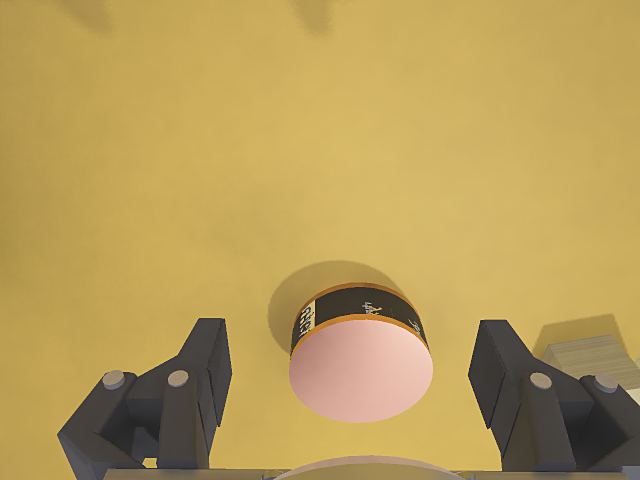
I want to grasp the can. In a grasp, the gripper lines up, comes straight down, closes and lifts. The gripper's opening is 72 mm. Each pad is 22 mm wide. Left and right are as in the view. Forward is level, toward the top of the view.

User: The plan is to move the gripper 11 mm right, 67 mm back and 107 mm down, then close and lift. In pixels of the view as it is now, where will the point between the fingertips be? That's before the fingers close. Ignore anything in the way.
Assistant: [357, 303]

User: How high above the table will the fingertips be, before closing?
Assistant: 20 mm

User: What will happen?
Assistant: It slips out as the fingers close.

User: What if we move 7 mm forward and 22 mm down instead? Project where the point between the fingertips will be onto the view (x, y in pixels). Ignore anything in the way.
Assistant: [348, 285]

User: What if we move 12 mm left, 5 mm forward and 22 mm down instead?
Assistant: [311, 290]
